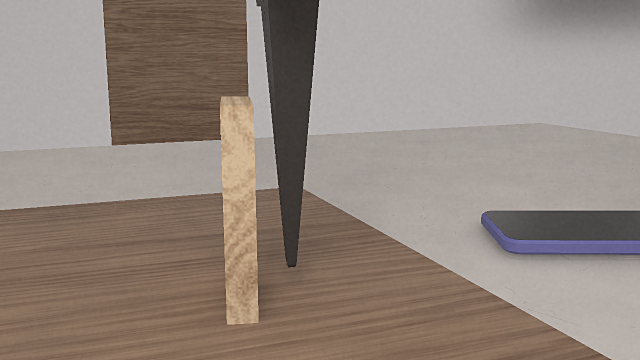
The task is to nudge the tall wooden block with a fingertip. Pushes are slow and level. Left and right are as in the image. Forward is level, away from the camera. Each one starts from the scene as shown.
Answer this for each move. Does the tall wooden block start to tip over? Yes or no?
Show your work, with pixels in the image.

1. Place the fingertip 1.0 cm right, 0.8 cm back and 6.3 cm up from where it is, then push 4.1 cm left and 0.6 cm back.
Center of mass: (238, 202)
Path: (311, 131) to (216, 133)
The push is 7.5 cm up, and the edge of the base is 0.6 cm past the center of mass.
Tipping takes table friction over about 0.1, and most tables have more.
Answer: Yes

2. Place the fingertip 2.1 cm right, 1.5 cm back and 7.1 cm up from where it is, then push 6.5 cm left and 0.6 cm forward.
Center of mass: (238, 202)
Path: (336, 115) to (186, 115)
The push is 8.3 cm up, and the edge of the base is 0.8 cm past the center of mass.
Tipping takes table friction over about 0.1, and most tables have more.
Answer: Yes
